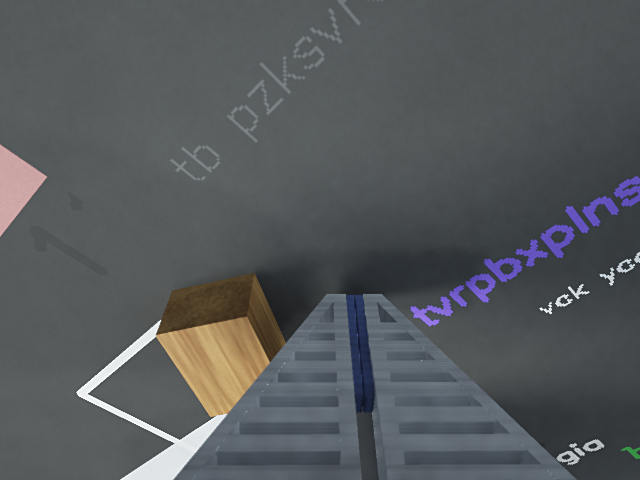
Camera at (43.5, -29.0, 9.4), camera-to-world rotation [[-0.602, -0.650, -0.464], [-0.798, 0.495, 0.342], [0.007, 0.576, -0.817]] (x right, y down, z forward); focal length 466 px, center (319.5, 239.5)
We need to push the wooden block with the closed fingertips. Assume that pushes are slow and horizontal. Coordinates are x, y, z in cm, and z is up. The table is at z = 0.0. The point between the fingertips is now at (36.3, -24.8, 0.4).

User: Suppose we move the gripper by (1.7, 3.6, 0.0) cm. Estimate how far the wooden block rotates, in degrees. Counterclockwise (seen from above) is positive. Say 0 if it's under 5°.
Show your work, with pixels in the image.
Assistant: The push goes from (353, 302) to (208, 325).
In the image, it goes mostly left.
The center of mass is at (231, 347). Projected to the push's height, it's at (233, 337).
The push's line passes above the center of mass.
Pushing left, above the center of mass, turns it counterclockwise.
Answer: 63

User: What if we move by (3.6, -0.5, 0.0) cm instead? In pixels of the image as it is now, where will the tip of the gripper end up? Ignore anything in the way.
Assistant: (278, 196)

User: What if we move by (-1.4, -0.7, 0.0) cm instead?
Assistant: (404, 321)

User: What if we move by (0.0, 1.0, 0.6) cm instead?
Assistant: (323, 336)
